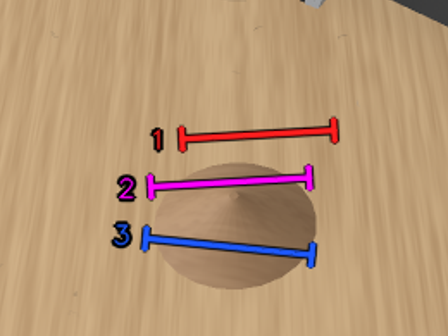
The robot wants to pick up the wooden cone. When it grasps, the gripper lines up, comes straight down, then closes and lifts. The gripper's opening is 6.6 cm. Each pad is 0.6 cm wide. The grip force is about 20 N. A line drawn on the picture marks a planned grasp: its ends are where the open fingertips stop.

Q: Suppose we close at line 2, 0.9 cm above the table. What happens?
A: It slips out as the fingers close.
